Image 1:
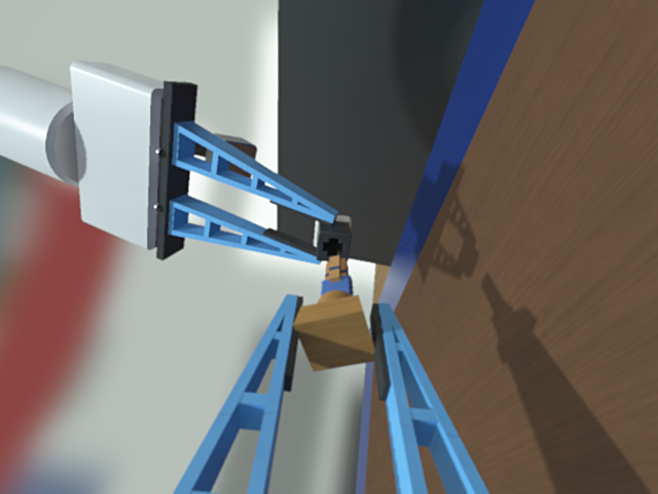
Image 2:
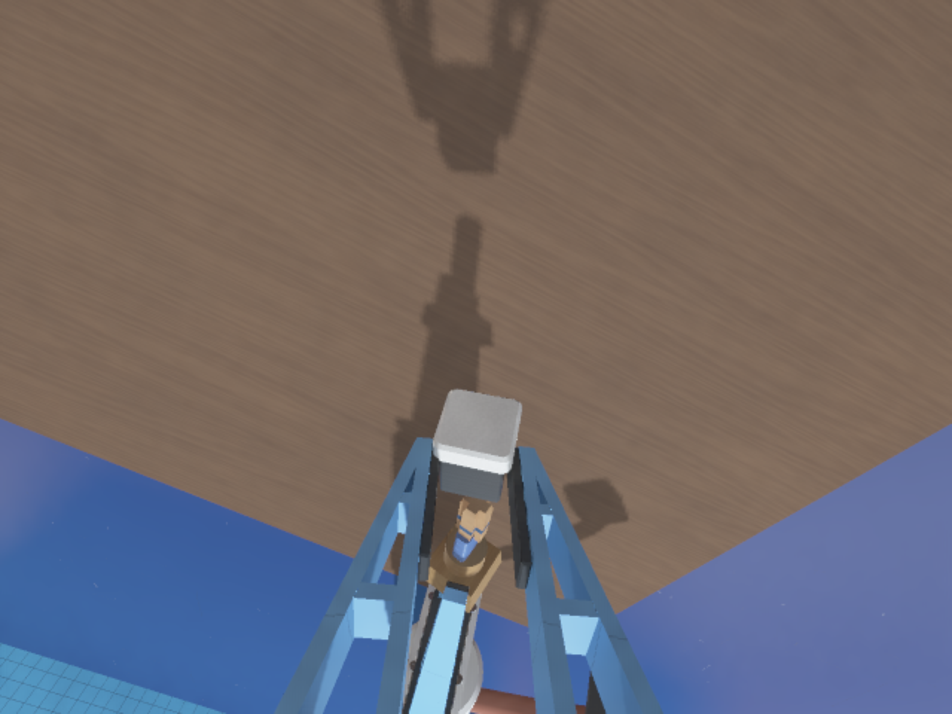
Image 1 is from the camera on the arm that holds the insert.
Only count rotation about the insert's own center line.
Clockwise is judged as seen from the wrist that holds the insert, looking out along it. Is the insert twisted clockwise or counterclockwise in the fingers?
Counterclockwise
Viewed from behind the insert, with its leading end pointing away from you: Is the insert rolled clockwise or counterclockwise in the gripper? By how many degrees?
Counterclockwise, 21°
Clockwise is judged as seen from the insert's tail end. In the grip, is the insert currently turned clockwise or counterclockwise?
Counterclockwise
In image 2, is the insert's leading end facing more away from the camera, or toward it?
Toward
